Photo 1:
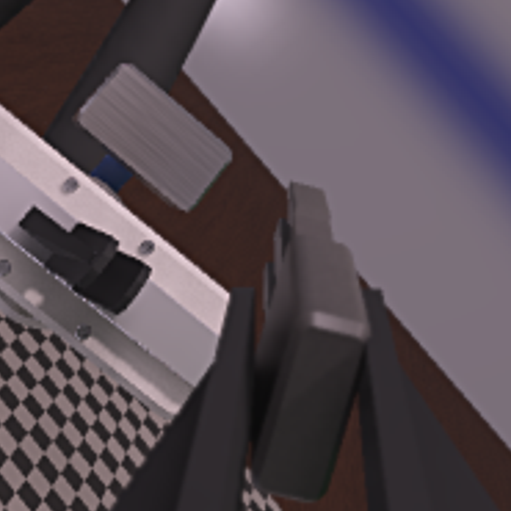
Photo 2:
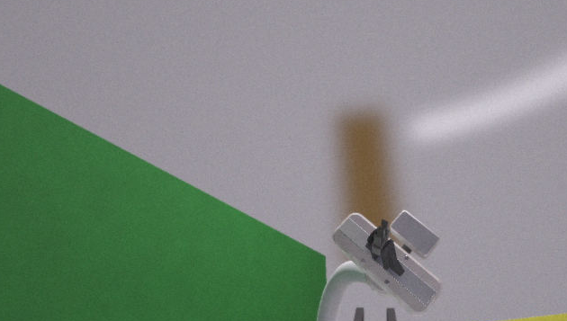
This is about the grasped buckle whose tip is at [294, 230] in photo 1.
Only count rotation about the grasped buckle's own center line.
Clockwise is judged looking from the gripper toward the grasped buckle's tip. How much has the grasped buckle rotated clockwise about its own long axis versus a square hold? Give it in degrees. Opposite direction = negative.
16
